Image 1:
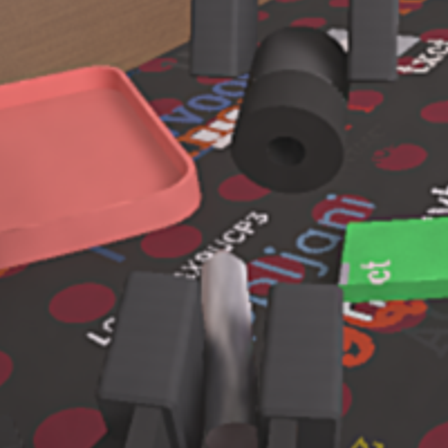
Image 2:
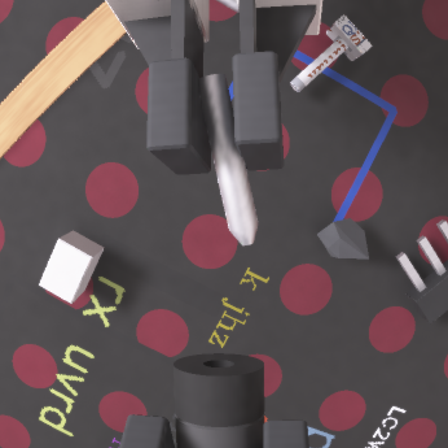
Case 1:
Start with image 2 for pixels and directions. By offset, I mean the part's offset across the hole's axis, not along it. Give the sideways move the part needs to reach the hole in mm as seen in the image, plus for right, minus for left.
-6 mm
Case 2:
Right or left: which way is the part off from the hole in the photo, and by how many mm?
Right, 6 mm
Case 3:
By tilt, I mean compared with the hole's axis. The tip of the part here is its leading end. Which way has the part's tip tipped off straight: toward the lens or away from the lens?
Away from the lens, by 8°.
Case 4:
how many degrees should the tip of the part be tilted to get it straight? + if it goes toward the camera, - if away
+8°
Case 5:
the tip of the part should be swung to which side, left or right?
left
